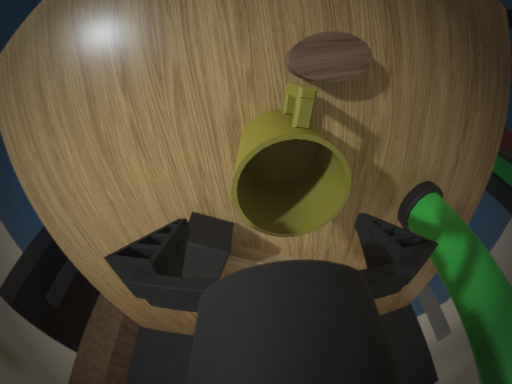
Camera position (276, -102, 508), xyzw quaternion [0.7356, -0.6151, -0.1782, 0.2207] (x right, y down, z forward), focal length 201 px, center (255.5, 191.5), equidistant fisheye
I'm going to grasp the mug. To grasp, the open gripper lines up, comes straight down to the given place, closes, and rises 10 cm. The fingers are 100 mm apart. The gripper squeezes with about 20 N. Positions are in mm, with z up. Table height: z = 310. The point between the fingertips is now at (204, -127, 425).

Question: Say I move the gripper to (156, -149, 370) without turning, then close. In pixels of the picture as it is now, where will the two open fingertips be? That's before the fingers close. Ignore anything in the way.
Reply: (227, 226) and (331, 222)

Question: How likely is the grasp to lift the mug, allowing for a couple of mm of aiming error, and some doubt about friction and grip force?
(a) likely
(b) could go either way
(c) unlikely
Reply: c

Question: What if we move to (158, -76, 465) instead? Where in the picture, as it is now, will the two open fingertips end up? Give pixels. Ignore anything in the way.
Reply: (110, 298) and (261, 317)

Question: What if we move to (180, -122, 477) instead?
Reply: (161, 321) and (356, 317)

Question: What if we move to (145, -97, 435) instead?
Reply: (153, 281) and (285, 286)

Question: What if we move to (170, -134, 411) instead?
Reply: (203, 247) and (336, 242)
